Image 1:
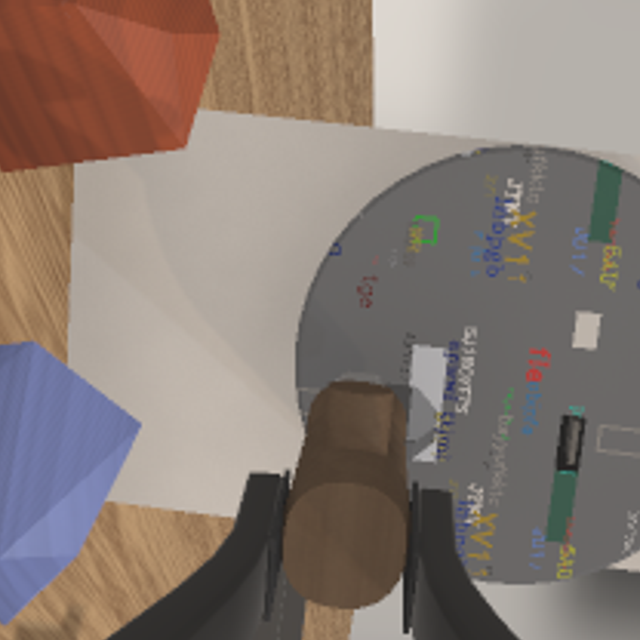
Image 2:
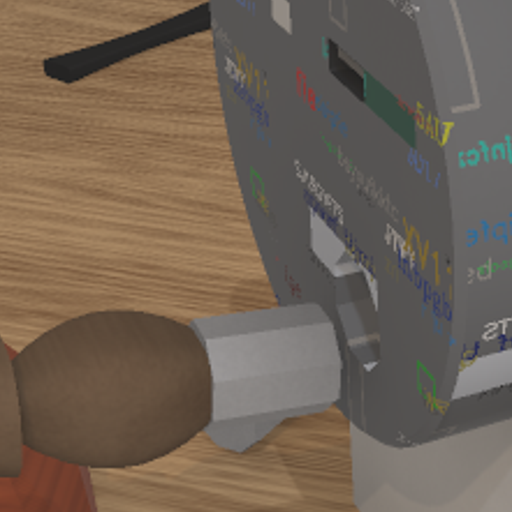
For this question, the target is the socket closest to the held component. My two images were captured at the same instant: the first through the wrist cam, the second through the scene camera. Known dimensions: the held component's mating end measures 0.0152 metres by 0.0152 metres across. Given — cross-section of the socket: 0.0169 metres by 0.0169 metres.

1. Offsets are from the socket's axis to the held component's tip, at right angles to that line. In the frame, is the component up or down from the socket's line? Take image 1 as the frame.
It's up from the line in the frame.
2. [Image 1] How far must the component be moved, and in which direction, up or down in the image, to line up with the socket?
4.5 mm down
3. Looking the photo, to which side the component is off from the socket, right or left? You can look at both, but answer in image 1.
Left
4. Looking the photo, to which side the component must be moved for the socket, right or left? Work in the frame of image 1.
Right
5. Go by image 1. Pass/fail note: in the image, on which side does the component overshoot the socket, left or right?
Left
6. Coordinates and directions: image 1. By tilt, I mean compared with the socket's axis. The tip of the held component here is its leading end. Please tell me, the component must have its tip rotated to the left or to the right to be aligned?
To the right.
